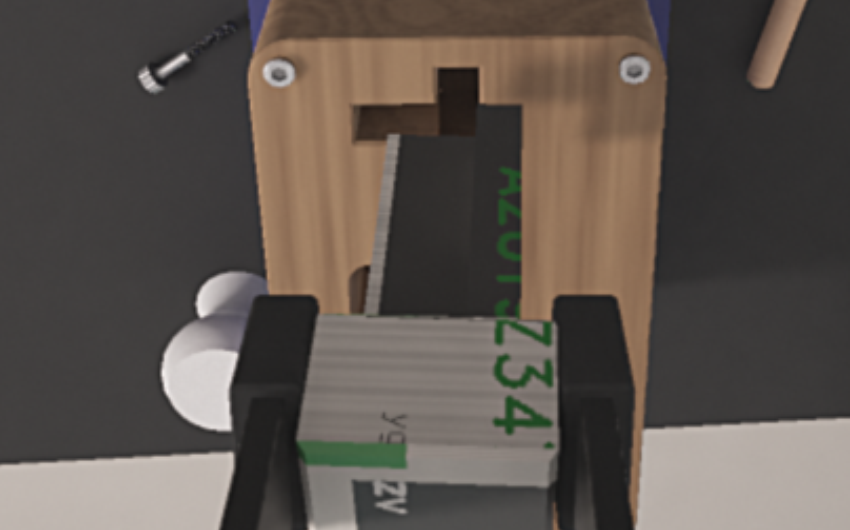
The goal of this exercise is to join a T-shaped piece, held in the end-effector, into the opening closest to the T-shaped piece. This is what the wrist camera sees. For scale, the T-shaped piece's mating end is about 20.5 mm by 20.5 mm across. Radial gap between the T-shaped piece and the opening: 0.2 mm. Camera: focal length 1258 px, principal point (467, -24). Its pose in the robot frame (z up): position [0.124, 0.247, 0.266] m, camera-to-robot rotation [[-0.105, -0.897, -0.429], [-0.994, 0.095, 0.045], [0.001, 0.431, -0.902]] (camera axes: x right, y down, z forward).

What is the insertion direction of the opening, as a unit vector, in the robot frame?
[0.00, 0.00, -1.00]
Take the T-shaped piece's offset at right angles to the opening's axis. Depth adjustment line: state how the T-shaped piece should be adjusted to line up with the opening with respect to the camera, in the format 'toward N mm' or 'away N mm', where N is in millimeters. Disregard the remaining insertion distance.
away 3.1 mm
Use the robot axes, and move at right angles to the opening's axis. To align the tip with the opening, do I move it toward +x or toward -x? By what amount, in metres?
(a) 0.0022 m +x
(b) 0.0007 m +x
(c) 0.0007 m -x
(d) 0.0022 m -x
d
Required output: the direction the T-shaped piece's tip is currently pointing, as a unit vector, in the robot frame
[0.17, -0.06, -0.98]
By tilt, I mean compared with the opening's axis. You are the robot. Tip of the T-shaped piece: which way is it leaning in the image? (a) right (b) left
a
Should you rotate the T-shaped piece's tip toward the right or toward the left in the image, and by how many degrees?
Toward the left, 2°
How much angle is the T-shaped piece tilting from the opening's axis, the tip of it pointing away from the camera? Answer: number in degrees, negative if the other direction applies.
-10
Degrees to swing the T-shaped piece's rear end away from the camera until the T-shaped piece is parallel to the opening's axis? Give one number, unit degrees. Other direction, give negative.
-10
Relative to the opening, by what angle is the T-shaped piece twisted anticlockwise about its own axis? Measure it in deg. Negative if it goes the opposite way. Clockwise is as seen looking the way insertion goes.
-1
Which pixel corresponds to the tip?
(454, 152)
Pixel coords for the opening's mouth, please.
(417, 123)
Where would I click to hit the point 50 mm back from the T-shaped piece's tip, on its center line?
(435, 436)
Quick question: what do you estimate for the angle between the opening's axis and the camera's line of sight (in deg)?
32 degrees
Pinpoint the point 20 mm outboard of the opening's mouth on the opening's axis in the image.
(412, 195)
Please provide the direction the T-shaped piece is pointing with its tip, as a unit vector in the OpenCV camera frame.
[0.04, -0.59, 0.81]
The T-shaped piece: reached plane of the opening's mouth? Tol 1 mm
no
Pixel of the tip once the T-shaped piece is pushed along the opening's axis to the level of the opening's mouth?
(455, 109)
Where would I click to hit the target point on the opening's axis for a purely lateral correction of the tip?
(414, 167)
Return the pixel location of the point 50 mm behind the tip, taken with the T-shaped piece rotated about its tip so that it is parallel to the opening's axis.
(451, 386)
